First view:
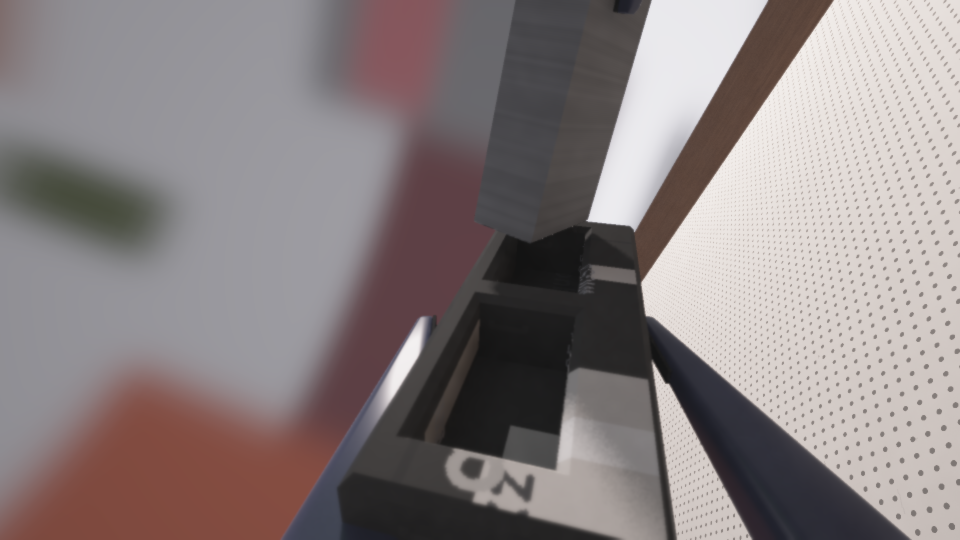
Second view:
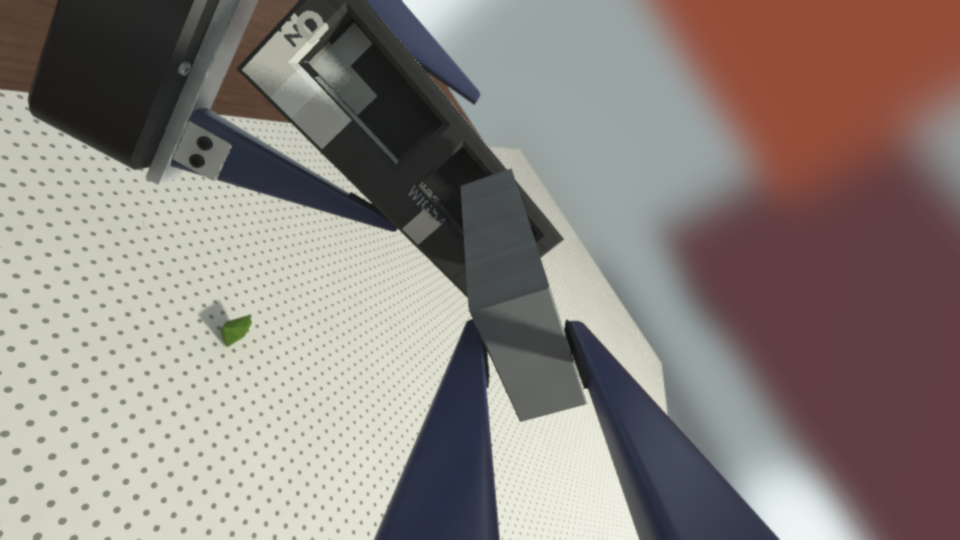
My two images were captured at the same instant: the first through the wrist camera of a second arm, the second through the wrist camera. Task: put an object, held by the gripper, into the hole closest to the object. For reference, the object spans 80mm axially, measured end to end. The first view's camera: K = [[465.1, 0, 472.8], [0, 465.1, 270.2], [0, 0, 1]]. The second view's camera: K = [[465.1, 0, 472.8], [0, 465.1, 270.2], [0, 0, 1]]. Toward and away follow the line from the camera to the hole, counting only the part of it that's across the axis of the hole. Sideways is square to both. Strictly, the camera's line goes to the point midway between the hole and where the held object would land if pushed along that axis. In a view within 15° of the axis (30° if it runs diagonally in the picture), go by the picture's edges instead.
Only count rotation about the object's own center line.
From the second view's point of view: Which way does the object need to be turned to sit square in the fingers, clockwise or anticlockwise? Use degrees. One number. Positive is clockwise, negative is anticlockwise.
22
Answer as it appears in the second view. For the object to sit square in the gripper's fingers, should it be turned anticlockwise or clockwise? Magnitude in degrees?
clockwise, 22°
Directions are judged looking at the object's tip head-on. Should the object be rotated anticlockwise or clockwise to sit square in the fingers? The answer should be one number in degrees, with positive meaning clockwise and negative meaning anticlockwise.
-22
